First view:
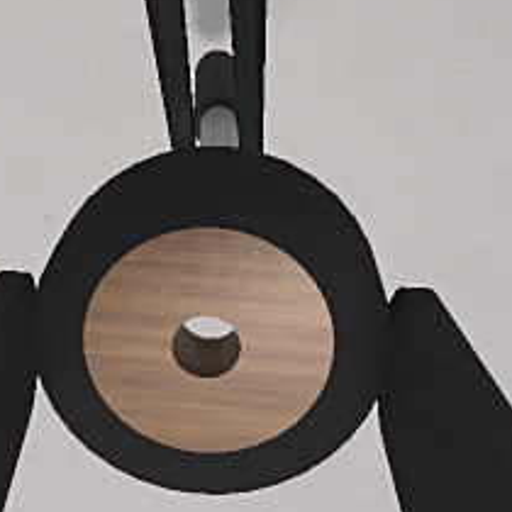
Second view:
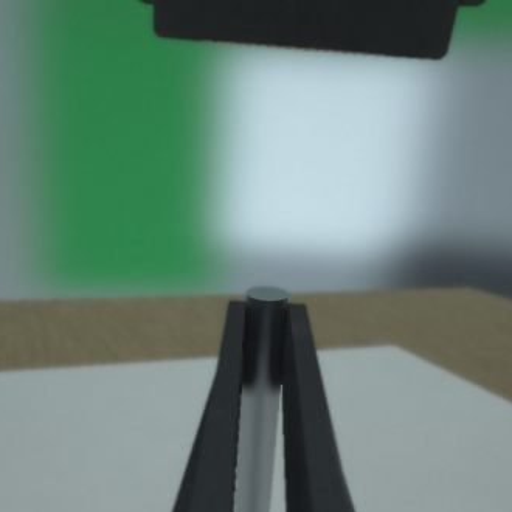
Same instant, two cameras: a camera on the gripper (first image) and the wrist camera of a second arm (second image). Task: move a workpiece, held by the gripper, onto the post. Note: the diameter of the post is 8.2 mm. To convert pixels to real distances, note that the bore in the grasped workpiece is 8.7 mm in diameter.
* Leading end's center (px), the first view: (210, 309)
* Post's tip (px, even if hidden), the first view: (221, 207)
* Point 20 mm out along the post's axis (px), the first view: (222, 249)
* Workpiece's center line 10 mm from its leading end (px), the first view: (207, 341)
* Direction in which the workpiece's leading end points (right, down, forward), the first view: [0.14, -0.48, 0.87]
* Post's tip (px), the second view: (267, 293)
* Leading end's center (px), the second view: (296, 49)
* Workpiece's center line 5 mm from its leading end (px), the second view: (301, 11)
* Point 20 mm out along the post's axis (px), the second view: (275, 183)
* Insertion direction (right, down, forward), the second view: [-0.03, 0.89, 0.46]
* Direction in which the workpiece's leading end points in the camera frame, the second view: [-0.07, 0.87, 0.49]
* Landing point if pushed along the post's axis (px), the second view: (277, 292)
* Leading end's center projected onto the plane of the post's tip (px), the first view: (210, 211)

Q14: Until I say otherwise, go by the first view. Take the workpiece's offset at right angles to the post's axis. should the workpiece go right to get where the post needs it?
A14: yes

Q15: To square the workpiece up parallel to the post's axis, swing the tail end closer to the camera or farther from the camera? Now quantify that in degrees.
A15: Farther, 1°

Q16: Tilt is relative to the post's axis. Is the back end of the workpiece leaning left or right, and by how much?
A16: Left, 3°

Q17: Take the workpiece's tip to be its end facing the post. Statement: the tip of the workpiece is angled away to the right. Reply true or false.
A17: true

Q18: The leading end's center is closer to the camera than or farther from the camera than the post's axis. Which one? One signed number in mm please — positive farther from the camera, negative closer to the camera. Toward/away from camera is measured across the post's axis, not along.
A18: +0.6

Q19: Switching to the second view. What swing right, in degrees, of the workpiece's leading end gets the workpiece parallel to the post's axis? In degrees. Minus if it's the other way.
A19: +3
